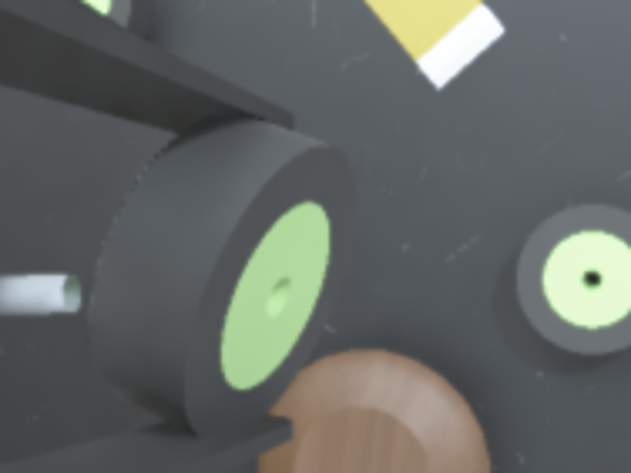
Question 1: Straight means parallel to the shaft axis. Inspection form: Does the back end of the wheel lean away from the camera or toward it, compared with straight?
The back end leans 6.9° toward the camera.
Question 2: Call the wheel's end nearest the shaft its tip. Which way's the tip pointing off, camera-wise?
Away from the camera.
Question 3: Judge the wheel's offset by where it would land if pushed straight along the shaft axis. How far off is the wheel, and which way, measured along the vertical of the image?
4.5 mm toward the top
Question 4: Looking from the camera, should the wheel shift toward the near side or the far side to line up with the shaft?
Far side
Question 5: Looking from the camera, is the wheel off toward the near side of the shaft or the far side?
Near side
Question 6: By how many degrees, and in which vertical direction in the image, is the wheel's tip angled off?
22.9° up
